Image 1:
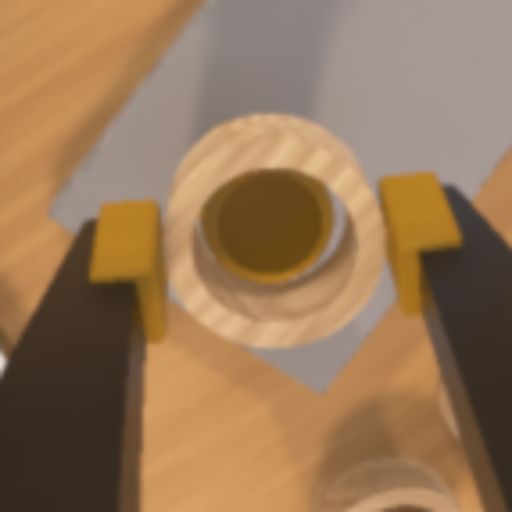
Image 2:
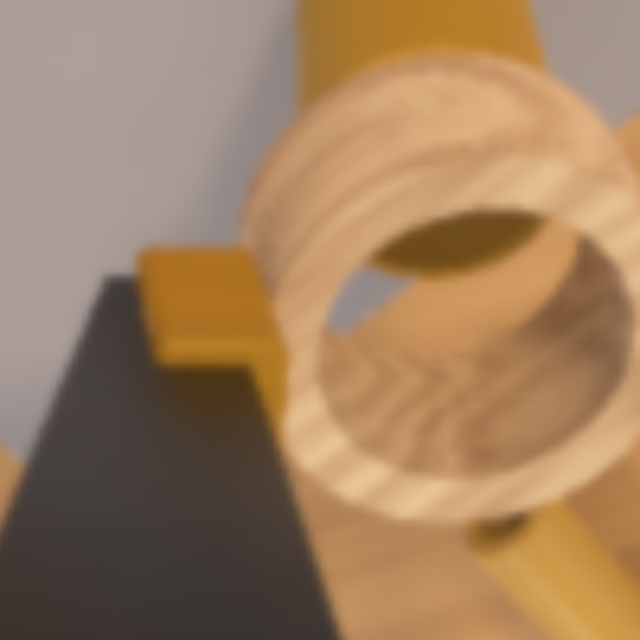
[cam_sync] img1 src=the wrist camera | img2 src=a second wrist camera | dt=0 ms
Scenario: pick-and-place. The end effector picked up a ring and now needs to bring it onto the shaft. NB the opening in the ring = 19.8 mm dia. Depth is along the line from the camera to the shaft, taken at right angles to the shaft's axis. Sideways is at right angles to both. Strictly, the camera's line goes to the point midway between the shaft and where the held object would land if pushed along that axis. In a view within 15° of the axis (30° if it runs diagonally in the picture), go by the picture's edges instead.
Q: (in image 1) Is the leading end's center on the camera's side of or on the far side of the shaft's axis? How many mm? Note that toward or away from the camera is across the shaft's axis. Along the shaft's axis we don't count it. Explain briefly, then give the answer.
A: Image 1: leading end at (270, 212), shaft at (270, 224)
Image 2: leading end at (436, 232), shaft at (437, 181)
Let g be the gap along the axis, d the offset away from image 1's camera, and s the offset to the right in image 1
s ≈ 0.8 mm
In image 1 it looks -1.5 mm out along the axis: 0.32 g + 0.95 d - 0.01 s = -1.5
In image 2 it looks 3.3 mm out along the axis: 0.5 g - 0.86 d + 0.09 s = 3.3
Solving: g = 2.4 mm, d = -2.4 mm
Answer: 2.4 mm to the camera's side

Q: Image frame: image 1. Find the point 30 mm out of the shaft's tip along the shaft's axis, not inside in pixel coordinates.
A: (310, 302)

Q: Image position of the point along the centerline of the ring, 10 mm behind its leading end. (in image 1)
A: (273, 236)

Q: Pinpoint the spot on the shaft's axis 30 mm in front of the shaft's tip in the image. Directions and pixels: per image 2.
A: (474, 453)

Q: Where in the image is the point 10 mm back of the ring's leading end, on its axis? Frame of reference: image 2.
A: (465, 314)

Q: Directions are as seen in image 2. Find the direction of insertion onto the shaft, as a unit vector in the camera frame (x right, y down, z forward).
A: [0.06, -0.50, 0.86]

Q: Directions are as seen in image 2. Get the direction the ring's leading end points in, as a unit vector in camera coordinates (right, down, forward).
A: [-0.06, -0.49, 0.87]

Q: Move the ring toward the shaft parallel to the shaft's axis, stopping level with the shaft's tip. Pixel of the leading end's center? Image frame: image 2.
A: (434, 213)

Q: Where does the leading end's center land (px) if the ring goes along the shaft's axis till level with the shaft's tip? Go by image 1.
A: (267, 207)
